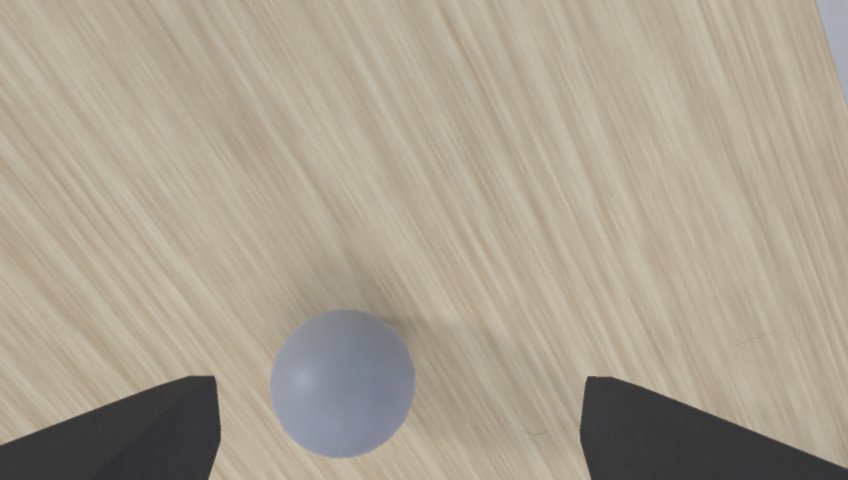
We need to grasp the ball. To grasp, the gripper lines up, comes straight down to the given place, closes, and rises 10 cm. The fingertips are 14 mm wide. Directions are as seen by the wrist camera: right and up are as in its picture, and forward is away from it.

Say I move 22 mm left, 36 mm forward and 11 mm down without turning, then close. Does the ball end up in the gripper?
No
